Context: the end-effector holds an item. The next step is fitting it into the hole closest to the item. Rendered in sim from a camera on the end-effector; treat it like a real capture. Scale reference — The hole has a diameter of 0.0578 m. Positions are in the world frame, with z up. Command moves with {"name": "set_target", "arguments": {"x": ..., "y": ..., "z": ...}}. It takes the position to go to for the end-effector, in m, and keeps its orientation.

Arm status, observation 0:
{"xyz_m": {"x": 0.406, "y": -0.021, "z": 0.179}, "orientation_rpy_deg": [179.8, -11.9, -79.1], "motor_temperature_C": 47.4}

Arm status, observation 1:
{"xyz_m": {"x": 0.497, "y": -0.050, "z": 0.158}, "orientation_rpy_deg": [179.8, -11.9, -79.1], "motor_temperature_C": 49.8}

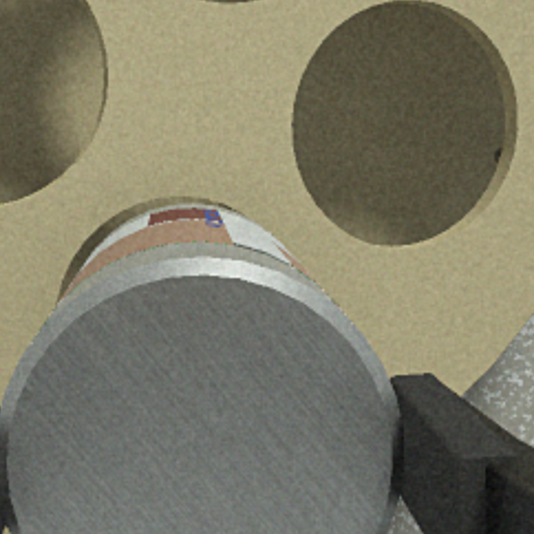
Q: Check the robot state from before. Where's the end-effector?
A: {"x": 0.497, "y": -0.050, "z": 0.158}

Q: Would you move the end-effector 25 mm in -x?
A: {"name": "set_target", "arguments": {"x": 0.472, "y": -0.050, "z": 0.158}}

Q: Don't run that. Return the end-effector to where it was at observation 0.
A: {"name": "set_target", "arguments": {"x": 0.406, "y": -0.021, "z": 0.179}}
